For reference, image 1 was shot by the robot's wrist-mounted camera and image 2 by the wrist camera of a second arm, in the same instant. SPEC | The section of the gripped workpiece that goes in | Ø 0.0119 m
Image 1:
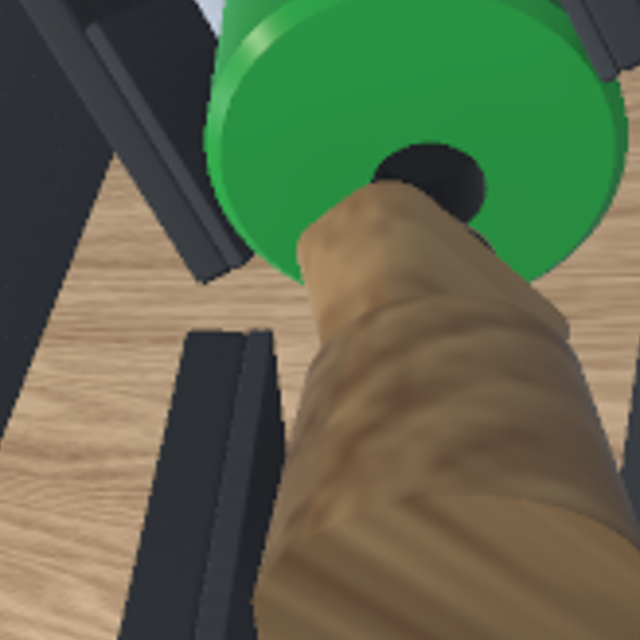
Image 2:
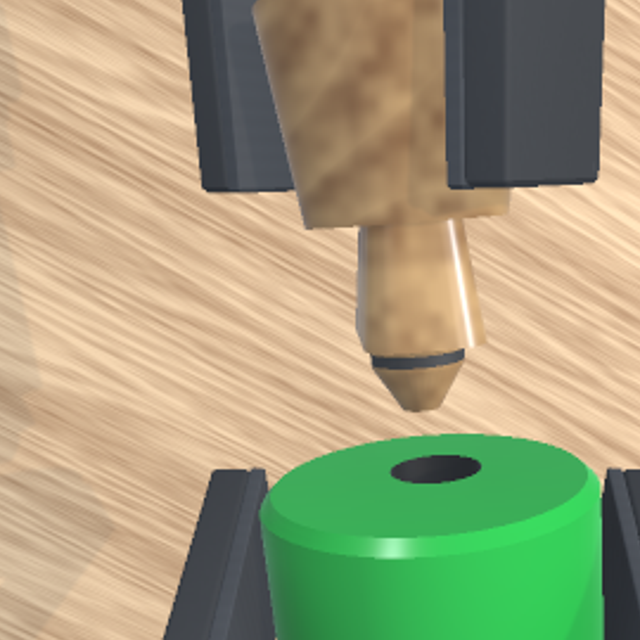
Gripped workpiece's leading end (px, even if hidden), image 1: (434, 230)
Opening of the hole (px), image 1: (428, 190)
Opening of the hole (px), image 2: (435, 468)
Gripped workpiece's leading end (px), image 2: (421, 407)
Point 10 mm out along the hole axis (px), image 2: (430, 396)
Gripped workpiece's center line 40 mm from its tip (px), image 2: (395, 73)
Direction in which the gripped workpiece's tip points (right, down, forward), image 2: [0.07, 0.96, 0.28]
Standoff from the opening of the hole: 8.9 mm
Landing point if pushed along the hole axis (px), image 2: (426, 472)
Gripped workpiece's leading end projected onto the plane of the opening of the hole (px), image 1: (431, 177)

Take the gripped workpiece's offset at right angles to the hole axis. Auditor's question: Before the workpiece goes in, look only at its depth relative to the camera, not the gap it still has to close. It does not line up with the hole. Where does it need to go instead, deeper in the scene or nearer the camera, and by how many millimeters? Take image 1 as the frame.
Deeper in the scene, 1.8 mm

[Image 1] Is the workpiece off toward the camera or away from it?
toward

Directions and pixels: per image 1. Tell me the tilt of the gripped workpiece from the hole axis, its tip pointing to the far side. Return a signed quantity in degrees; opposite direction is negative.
0

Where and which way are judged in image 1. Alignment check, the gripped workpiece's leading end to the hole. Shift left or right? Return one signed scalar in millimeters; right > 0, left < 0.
-0.4
